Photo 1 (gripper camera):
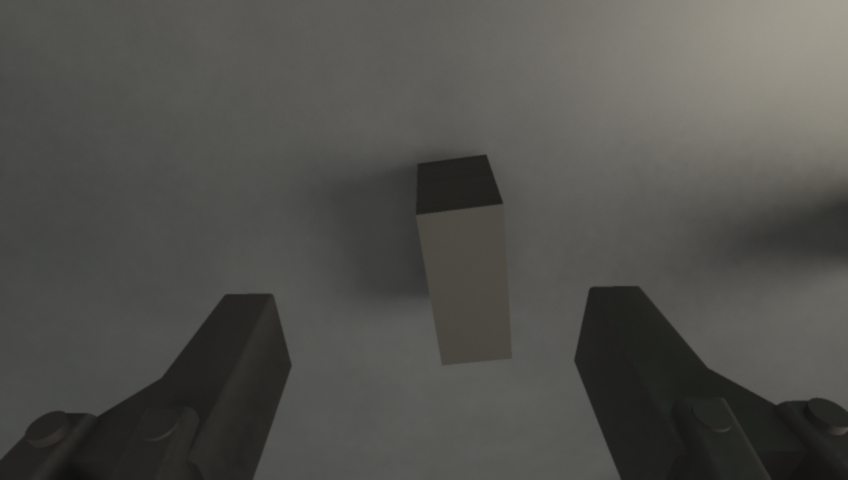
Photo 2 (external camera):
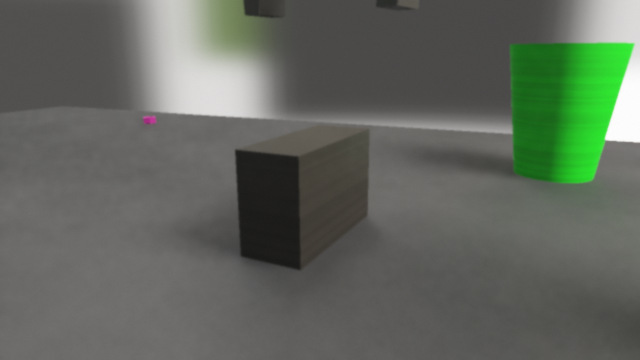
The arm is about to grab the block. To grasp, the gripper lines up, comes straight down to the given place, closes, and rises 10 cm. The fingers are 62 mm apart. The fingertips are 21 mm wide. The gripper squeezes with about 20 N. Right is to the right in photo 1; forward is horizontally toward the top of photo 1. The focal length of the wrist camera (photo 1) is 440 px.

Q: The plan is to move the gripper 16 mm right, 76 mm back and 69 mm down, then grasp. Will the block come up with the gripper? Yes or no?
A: No

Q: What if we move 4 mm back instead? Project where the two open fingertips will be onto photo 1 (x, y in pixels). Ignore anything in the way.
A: (286, 345) and (577, 339)
